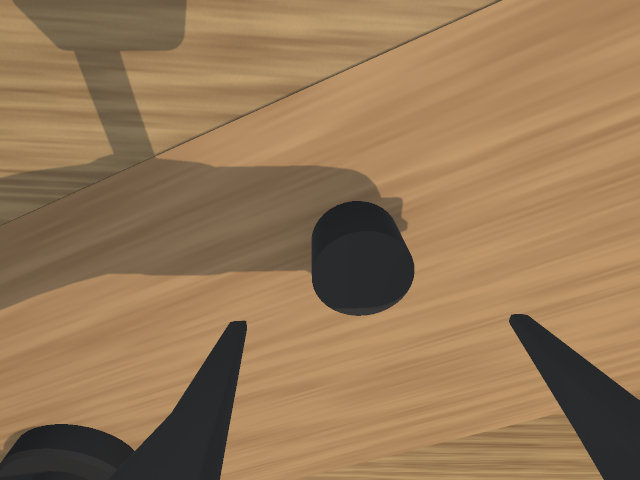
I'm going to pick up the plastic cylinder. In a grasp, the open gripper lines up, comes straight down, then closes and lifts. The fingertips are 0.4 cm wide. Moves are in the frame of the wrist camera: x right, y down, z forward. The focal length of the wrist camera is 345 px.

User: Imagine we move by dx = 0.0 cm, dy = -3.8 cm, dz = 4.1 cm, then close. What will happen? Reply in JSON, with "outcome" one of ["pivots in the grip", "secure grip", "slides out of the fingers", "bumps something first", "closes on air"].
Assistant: {"outcome": "slides out of the fingers"}
